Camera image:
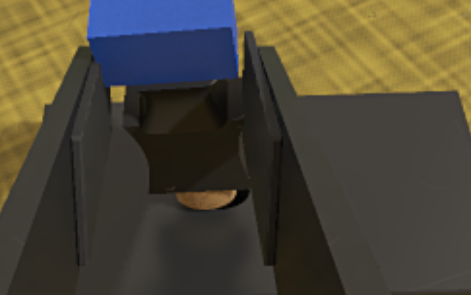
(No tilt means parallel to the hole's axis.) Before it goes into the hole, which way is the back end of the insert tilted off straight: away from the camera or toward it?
The back end is tilted 6.3° toward the camera.

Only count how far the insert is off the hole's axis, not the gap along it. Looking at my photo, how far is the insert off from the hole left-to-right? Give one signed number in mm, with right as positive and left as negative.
-1.9 mm

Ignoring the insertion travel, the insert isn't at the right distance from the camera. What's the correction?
Move it farther from the camera.

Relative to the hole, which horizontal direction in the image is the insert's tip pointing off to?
Right

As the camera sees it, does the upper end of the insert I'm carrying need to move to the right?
Yes
